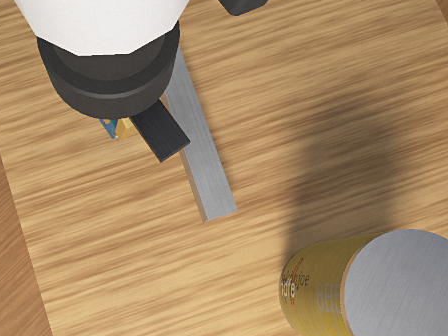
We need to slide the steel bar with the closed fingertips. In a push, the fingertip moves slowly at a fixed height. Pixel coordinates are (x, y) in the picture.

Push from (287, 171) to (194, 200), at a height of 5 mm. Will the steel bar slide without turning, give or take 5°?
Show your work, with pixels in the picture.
In the picture, it goes mostly left.
The center of mass is at (191, 134).
The push's line passes below the center of mass.
Pushing left, below the center of mass, turns it clockwise.
Answer: No.
